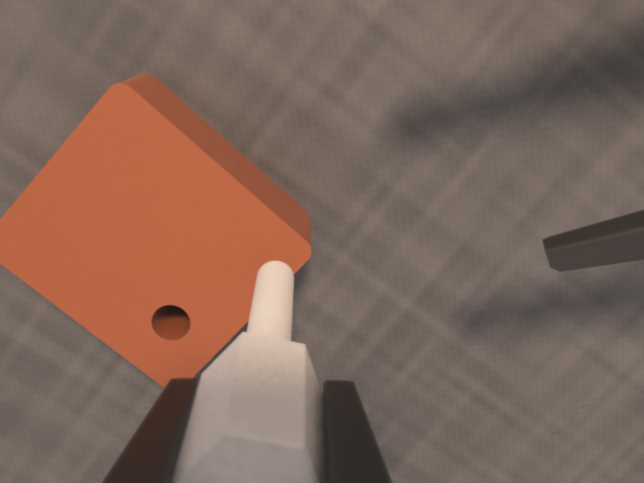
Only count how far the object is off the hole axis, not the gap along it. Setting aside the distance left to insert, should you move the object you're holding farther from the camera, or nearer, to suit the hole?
Farther
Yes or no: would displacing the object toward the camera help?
No
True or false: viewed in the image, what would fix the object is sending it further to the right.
False
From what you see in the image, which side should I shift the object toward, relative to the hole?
The left
